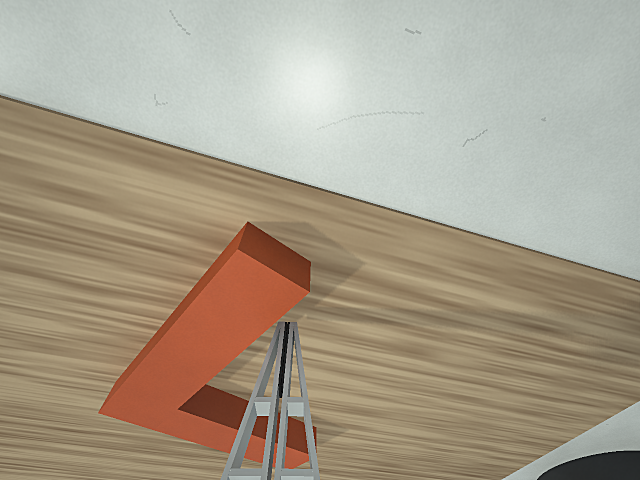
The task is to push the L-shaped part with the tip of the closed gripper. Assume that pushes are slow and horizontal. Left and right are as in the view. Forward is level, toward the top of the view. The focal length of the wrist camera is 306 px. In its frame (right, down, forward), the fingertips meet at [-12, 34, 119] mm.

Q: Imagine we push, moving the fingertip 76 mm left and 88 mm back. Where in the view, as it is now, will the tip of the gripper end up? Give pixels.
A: [160, 432]

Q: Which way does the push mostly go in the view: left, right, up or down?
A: left

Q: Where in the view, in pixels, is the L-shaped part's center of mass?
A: [215, 385]

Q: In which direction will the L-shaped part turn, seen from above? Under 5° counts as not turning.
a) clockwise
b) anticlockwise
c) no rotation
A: c
